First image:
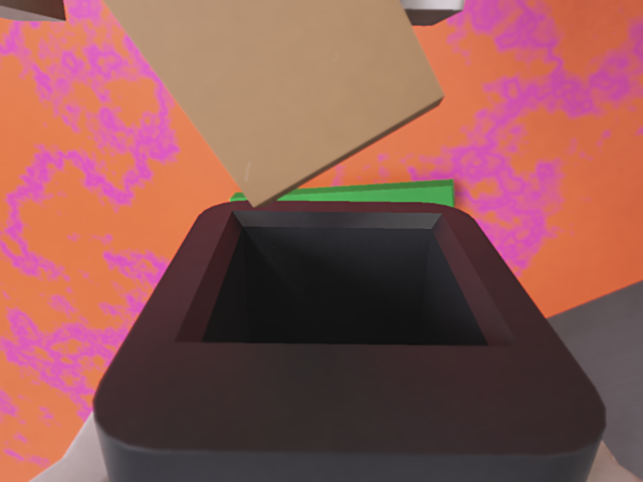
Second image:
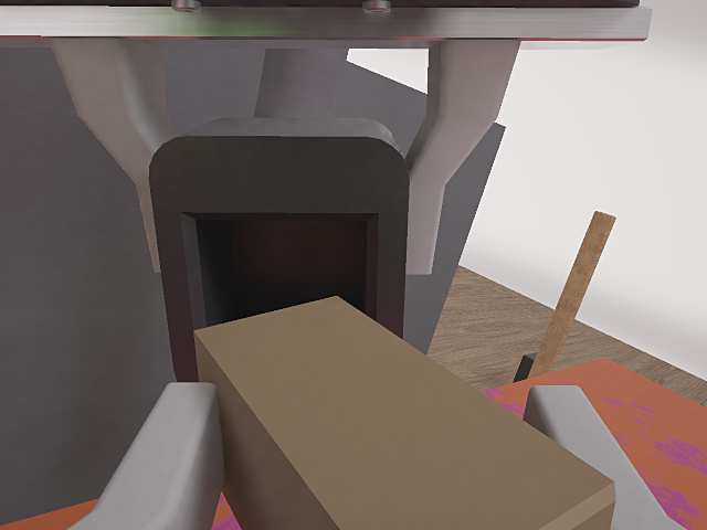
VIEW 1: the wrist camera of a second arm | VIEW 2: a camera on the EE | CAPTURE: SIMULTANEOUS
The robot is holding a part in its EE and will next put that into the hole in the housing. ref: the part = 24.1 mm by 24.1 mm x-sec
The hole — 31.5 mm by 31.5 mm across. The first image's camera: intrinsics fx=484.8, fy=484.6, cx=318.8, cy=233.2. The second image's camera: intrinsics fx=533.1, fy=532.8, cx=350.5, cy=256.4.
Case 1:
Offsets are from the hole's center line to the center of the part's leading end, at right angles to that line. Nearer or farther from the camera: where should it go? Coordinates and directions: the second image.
nearer
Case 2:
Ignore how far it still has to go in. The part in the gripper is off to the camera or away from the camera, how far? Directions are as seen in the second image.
Away from the camera, 5.5 mm.
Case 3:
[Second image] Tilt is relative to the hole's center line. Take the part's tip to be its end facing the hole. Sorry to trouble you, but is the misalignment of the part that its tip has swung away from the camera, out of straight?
Yes
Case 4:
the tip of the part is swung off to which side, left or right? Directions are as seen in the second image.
left
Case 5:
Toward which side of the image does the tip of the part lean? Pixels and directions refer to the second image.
Left
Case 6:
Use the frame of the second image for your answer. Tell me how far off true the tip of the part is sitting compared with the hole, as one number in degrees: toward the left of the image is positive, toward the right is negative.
30°
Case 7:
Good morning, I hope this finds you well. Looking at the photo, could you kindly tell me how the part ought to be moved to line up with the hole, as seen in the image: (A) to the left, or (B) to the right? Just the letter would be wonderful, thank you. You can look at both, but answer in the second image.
A
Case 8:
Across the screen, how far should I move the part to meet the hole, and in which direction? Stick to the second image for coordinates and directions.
1.5 mm to the left
